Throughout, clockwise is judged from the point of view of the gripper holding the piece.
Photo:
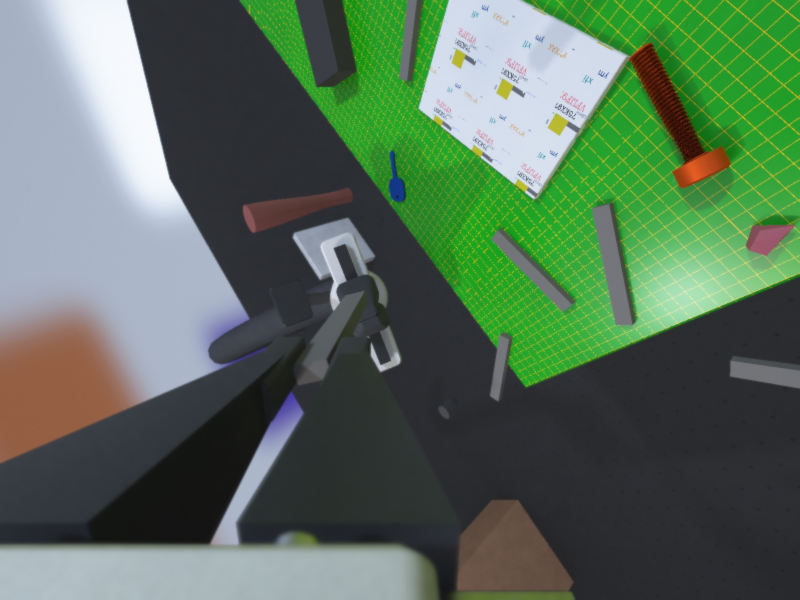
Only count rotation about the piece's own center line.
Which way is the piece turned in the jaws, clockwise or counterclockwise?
counterclockwise
